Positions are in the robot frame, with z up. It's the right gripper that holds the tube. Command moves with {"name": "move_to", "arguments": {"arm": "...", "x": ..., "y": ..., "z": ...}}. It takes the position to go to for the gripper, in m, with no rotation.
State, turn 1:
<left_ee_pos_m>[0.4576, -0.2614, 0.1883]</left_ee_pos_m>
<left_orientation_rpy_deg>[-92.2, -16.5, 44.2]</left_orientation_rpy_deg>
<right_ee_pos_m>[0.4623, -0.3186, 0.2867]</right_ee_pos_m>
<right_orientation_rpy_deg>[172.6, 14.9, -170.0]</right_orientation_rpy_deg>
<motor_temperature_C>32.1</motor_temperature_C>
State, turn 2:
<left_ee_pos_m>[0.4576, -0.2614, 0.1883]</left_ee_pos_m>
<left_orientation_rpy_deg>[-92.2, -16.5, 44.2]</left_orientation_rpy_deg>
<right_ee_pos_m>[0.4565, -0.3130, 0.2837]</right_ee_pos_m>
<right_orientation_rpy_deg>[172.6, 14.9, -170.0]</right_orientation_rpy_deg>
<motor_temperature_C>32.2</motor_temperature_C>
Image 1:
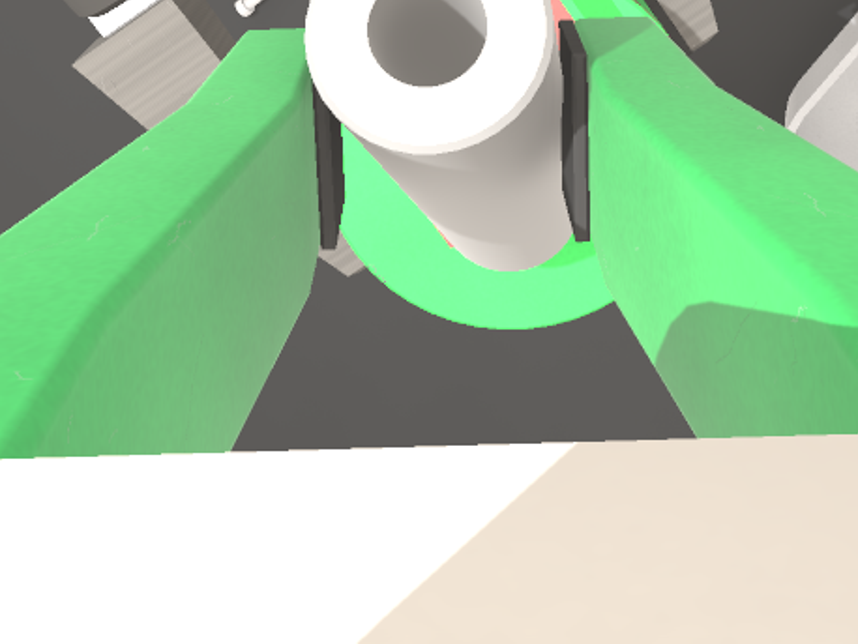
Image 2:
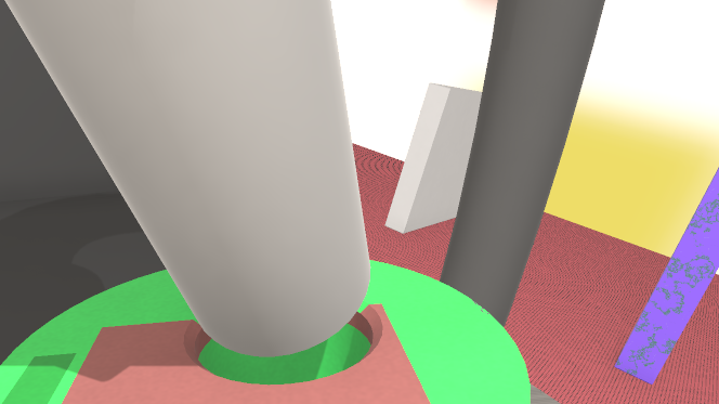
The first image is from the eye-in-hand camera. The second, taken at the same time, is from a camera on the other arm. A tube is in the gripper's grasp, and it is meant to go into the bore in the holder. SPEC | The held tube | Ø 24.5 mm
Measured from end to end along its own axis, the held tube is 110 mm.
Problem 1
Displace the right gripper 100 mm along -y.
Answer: {"name": "move_to", "arguments": {"arm": "right", "x": 0.4565, "y": -0.4130, "z": 0.2837}}
